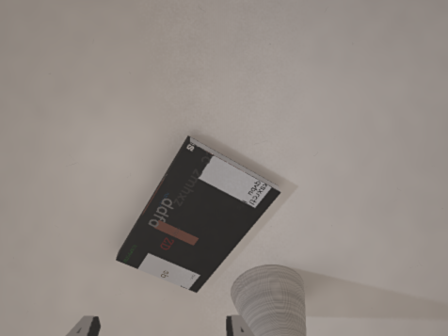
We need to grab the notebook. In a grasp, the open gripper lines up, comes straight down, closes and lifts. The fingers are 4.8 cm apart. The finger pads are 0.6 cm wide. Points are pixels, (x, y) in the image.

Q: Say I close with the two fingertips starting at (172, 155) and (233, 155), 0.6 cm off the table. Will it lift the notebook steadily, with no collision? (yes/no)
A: no
